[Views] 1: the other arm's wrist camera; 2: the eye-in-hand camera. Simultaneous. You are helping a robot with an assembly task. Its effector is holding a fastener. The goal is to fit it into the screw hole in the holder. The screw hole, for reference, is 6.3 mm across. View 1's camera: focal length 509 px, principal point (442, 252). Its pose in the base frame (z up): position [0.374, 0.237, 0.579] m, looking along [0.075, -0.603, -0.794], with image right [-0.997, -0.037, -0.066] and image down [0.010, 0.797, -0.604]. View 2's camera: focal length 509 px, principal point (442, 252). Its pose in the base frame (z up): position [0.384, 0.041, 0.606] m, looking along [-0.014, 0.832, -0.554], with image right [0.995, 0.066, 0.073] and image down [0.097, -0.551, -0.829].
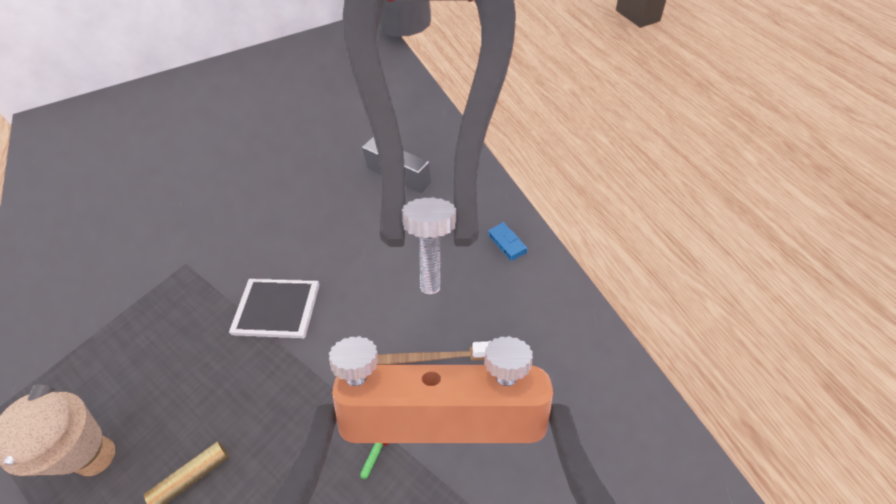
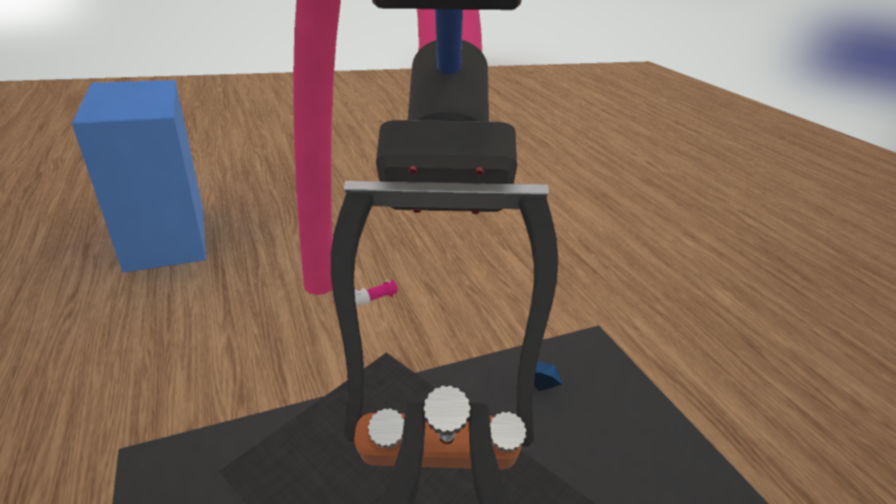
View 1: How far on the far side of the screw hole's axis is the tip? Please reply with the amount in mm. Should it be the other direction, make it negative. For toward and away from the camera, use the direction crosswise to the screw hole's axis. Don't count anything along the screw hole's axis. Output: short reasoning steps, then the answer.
View 1: tip at (430, 288), screw hole at (431, 378)
View 2: tip at (446, 433), screw hole at (446, 436)
Let g be the gap along the axis, d the offset away from view 1's camera, and s the offset to the right in view 1
s ≈ 0.1 mm
In view 1 it looks 25.9 mm out along the axis: 0.69 g + 0.72 d = 25.9
In view 2 it looks 1.2 mm out along the axis: 0.27 g - 0.96 d - 0.02 s = 1.2
Solving: g = 30.0 mm, d = 7.2 mm
=> 7.2
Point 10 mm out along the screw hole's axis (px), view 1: (430, 355)
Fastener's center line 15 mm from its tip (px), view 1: (429, 245)
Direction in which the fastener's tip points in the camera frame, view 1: [0.00, 0.84, 0.53]
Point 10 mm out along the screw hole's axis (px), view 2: (446, 429)
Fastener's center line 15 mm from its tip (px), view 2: (446, 419)
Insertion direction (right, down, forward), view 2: [0.00, 0.58, 0.81]
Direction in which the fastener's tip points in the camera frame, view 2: [0.00, 0.59, 0.81]
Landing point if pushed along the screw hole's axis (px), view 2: (446, 455)
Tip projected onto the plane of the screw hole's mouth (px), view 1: (431, 362)
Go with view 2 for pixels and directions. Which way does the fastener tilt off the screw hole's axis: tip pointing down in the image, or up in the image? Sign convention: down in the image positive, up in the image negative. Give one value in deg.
0
